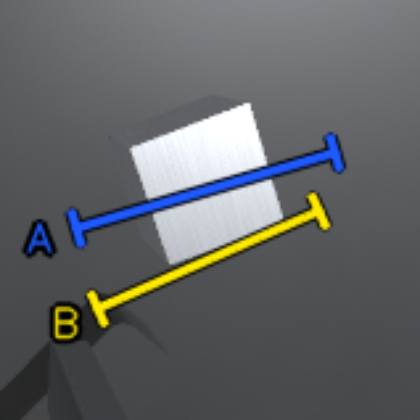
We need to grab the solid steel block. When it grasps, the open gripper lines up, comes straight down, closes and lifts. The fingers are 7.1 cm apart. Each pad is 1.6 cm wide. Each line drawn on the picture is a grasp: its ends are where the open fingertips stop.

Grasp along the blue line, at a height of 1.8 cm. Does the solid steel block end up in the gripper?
Yes.
